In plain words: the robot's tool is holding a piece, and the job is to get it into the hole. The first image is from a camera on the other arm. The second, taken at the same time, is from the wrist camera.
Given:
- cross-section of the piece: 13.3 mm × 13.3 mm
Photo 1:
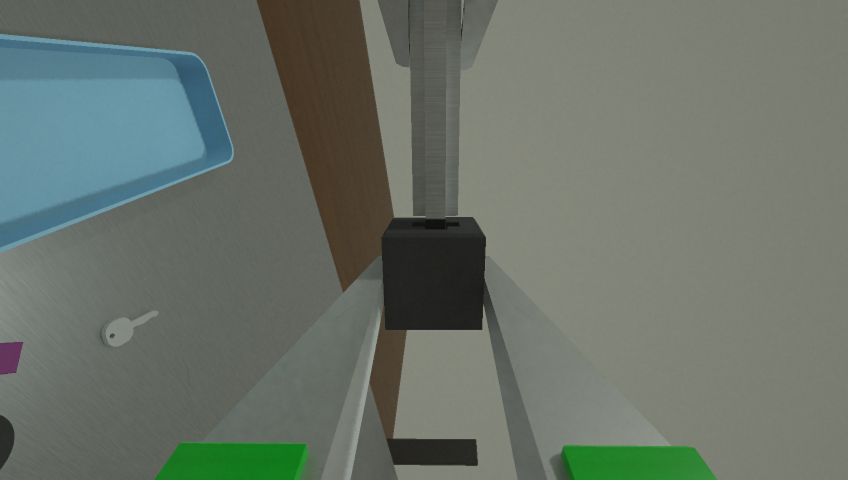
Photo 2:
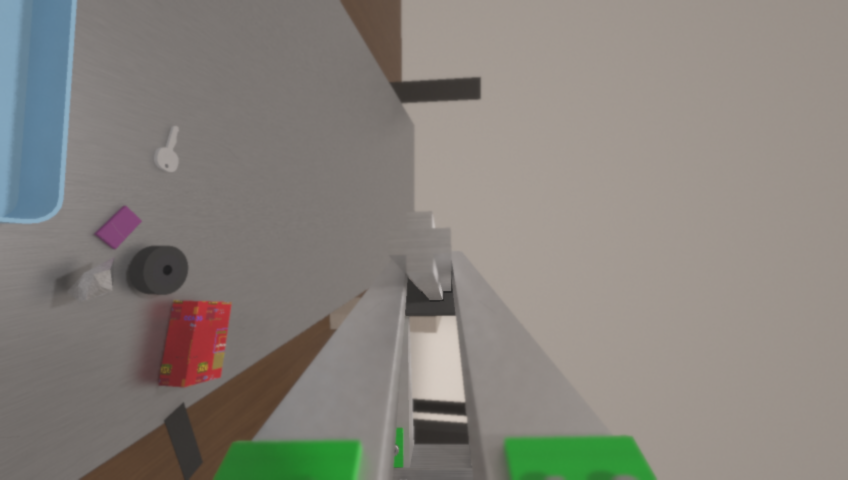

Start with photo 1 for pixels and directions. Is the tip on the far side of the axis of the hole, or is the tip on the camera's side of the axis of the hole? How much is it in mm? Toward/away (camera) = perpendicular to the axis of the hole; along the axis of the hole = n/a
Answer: 0.0 mm

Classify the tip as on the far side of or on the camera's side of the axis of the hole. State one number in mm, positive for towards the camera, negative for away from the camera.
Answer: 0.0

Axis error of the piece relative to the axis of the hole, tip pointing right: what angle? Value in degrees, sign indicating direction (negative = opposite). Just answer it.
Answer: 0

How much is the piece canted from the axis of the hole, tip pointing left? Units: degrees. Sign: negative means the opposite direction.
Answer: 0
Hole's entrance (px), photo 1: (435, 223)
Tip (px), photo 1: (435, 214)
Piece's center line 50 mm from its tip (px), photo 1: (435, 27)
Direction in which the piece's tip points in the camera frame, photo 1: [0.01, 0.96, 0.26]
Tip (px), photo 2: (435, 284)
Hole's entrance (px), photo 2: (436, 285)
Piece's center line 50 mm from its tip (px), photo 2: (428, 266)
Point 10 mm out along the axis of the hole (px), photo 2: (435, 283)
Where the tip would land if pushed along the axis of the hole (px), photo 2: (436, 285)
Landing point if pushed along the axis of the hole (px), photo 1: (435, 223)
